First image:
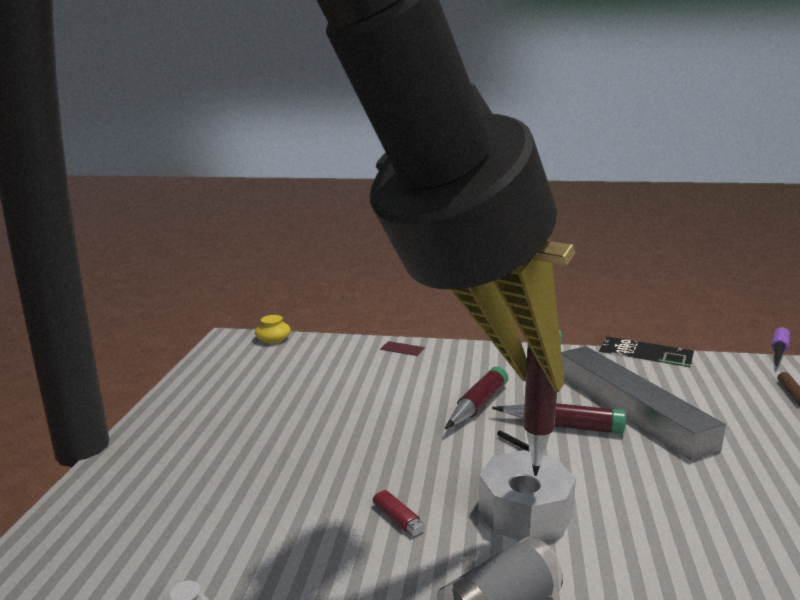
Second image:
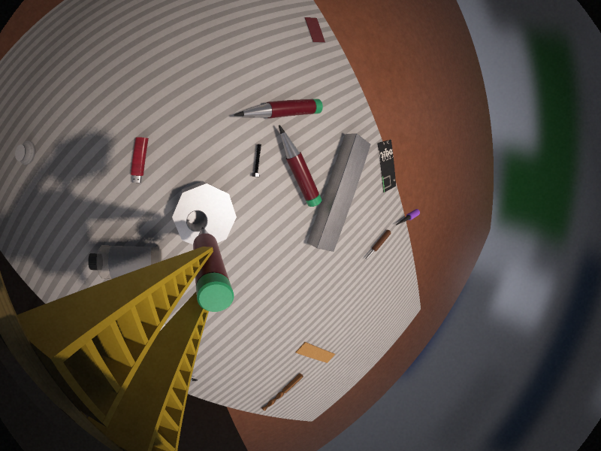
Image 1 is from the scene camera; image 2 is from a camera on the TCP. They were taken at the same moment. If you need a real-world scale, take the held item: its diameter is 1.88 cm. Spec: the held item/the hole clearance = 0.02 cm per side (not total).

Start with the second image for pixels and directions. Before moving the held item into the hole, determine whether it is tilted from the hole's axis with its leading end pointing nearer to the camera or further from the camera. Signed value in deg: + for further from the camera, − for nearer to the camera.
-1
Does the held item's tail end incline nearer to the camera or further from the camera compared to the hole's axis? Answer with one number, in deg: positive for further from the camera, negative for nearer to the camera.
+1
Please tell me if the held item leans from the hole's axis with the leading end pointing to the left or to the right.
Right
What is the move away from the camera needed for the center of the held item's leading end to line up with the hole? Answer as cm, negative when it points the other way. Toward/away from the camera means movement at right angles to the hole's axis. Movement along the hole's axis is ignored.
-0.6
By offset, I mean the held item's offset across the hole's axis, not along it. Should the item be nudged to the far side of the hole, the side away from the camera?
No
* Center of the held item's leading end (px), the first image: (535, 475)
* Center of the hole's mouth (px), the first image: (524, 483)
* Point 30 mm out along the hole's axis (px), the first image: (526, 443)
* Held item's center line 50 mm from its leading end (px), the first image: (539, 410)
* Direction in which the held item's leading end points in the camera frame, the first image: [0.04, 0.90, 0.44]
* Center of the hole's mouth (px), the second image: (197, 221)
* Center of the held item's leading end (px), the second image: (202, 228)
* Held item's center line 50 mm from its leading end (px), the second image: (206, 251)
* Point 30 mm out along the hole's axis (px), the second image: (200, 230)
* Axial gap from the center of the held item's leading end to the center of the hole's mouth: 0.7 cm
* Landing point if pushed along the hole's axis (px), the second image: (201, 226)
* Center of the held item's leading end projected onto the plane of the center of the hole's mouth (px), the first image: (534, 484)
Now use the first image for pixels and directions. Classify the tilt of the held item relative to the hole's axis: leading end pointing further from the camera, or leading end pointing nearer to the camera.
Further
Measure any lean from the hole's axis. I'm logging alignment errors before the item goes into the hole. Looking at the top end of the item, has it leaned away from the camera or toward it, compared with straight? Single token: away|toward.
toward
